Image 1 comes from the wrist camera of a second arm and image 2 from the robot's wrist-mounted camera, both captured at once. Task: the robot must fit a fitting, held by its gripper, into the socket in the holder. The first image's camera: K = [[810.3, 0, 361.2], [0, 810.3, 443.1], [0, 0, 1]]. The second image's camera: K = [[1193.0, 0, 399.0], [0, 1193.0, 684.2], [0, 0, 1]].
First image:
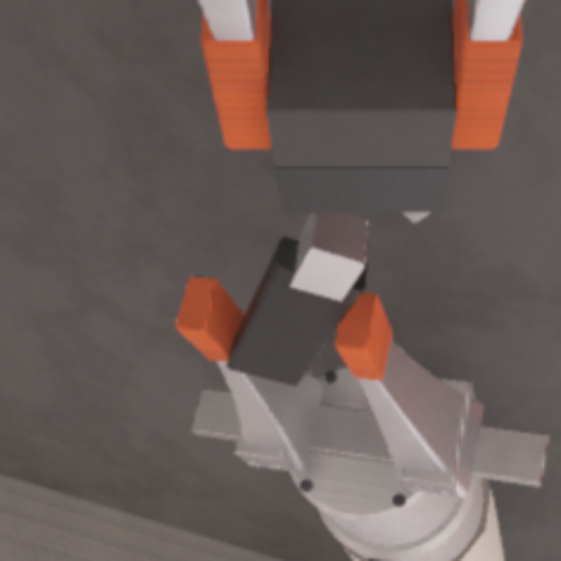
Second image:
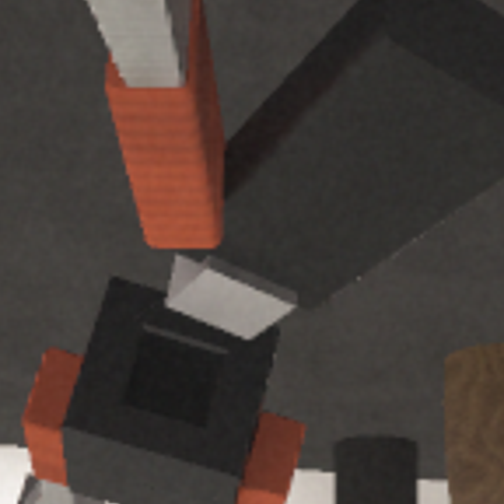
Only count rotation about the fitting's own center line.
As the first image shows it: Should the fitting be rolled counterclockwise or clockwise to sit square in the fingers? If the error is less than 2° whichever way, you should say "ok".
clockwise
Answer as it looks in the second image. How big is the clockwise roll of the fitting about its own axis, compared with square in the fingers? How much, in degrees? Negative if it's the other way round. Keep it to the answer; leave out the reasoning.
11
